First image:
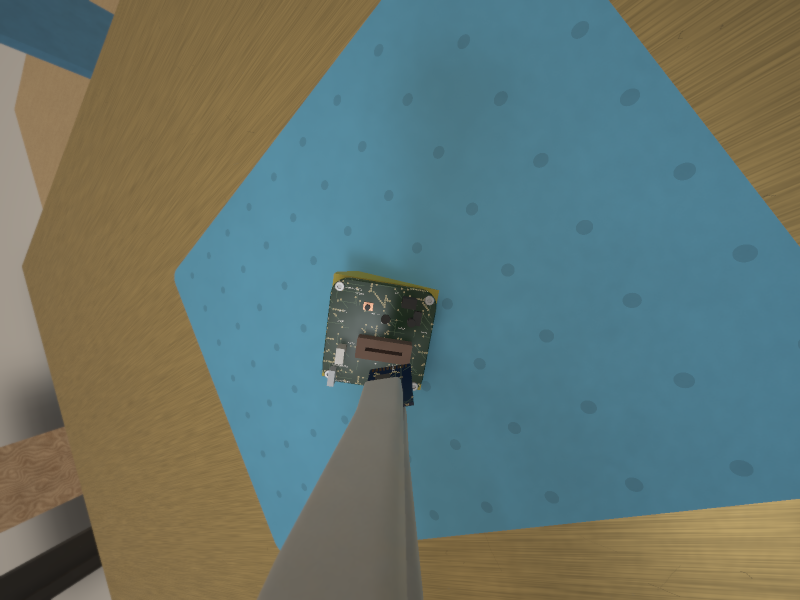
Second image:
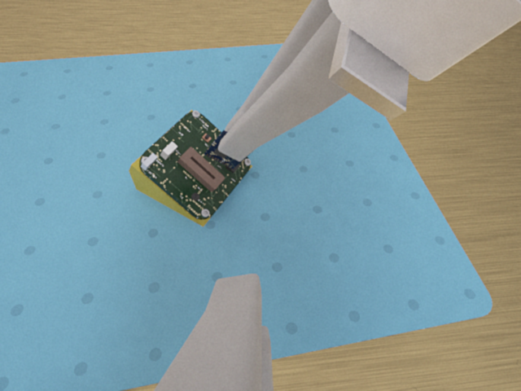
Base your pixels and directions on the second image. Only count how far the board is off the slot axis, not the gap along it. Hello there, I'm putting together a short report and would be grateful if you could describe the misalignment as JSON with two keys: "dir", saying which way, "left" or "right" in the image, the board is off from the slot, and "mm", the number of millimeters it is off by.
{"dir": "right", "mm": 4.2}

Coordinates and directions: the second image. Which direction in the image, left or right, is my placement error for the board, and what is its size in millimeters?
Right, 4.2 mm

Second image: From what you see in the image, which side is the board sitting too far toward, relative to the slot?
The right

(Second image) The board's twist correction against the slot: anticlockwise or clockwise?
The twist correction is clockwise.

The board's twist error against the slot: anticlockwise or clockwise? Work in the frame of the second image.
The twist error is anticlockwise.

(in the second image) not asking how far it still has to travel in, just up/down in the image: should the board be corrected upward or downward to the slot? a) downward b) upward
b

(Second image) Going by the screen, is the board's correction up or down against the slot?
The correction is up on the screen.
